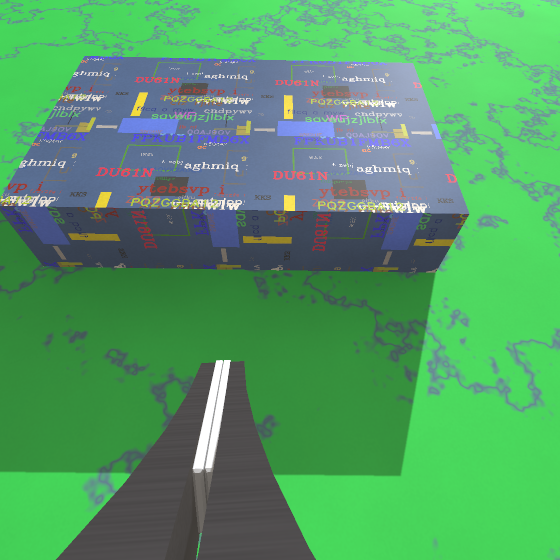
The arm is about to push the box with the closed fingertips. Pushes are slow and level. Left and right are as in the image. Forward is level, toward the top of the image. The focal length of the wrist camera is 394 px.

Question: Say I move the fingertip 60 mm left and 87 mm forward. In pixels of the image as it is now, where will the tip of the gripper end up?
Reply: (84, 158)

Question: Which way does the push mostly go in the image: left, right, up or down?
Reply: up

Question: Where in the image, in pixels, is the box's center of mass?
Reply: (245, 155)

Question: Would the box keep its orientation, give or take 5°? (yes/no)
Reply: no

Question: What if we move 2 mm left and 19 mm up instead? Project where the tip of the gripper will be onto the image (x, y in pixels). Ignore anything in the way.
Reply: (206, 350)
